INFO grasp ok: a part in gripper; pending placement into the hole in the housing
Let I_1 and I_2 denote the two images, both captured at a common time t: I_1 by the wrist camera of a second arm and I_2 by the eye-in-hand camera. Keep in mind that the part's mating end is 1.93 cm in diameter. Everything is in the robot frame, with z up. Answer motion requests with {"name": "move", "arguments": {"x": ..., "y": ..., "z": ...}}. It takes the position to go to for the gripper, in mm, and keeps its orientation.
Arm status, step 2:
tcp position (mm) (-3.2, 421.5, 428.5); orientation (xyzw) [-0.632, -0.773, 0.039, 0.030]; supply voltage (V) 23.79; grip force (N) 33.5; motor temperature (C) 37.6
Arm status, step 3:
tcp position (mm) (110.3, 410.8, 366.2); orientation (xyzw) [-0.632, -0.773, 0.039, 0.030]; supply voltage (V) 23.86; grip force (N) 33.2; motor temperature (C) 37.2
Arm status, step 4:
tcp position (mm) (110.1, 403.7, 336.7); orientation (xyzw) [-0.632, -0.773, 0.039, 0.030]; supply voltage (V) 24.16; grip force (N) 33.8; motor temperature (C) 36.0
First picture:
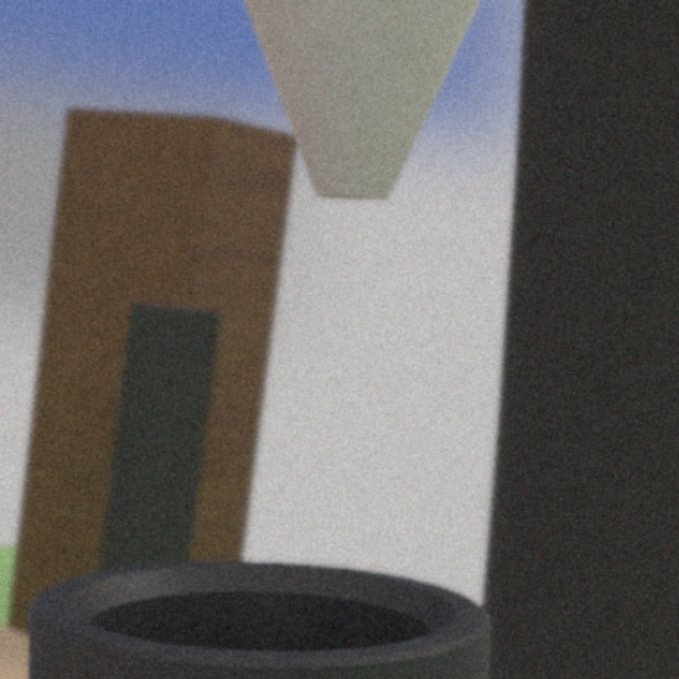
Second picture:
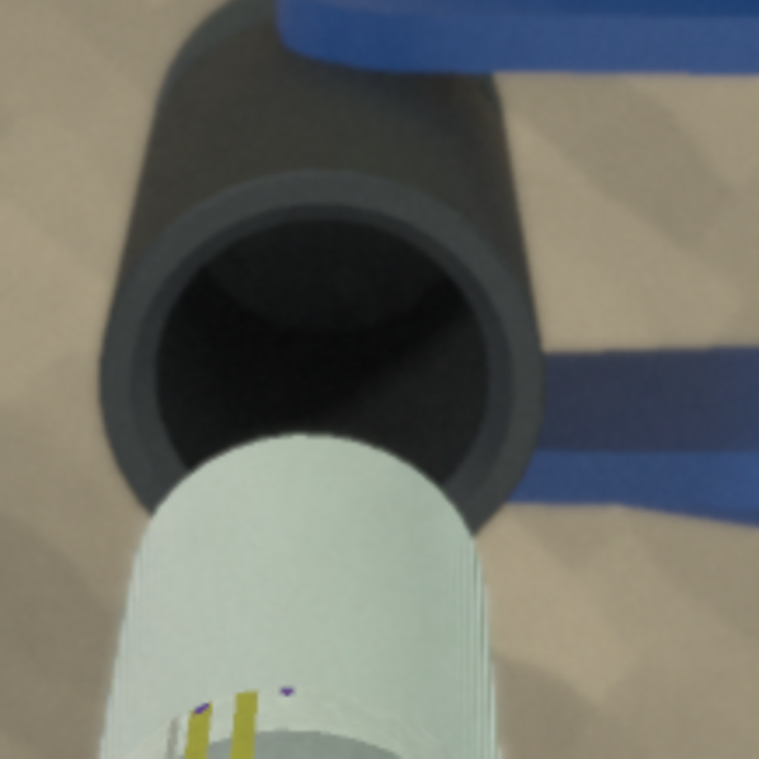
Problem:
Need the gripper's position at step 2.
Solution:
(-3.2, 421.5, 428.5)

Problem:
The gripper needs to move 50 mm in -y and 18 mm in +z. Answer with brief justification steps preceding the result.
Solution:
Now at (110.1, 403.7, 336.7)
Move by (0.0, -50.0, 18.0)
x: 110.1 + 0.0 = 110.1
y: 403.7 - 50.0 = 353.7
z: 336.7 + 18.0 = 354.7
So: {"name": "move", "arguments": {"x": 110.1, "y": 353.7, "z": 354.7}}
